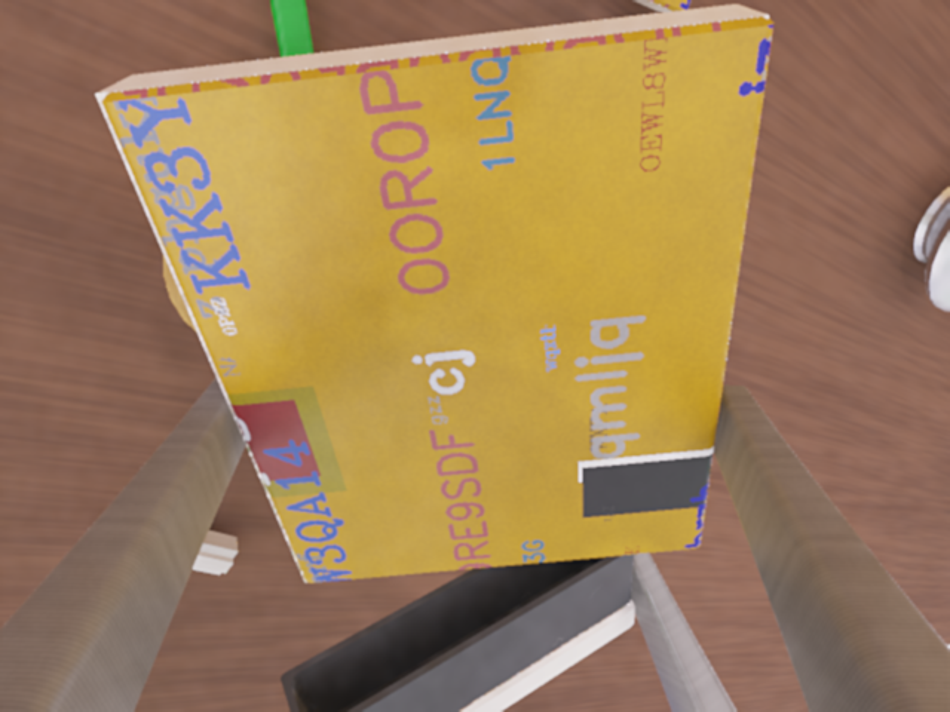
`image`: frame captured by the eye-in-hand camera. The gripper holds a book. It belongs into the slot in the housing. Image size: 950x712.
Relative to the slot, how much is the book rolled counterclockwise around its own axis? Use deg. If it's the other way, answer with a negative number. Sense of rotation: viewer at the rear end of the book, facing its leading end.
-27

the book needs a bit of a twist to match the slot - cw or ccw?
ccw

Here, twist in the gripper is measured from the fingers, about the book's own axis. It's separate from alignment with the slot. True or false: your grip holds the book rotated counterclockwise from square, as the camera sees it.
True

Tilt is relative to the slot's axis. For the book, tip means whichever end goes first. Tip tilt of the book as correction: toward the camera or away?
As correction, the tip should be tilted 4° away from the camera.

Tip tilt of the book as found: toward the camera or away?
As found, the tip is tilted 4° toward the camera.

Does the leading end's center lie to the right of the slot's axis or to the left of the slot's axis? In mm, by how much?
right, 9.9 mm
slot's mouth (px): (468, 607)
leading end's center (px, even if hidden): (499, 543)
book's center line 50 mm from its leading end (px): (475, 365)
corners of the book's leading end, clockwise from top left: (316, 540), (683, 507), (698, 547), (307, 582)
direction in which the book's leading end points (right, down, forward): [0.10, 0.81, 0.57]
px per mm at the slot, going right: 4.1
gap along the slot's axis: 23.8 mm
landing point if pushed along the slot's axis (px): (507, 600)
